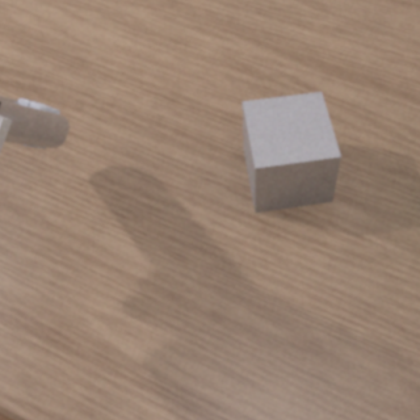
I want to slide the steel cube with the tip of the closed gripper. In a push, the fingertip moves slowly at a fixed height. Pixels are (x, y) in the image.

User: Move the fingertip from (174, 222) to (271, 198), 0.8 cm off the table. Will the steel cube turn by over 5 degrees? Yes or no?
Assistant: Yes
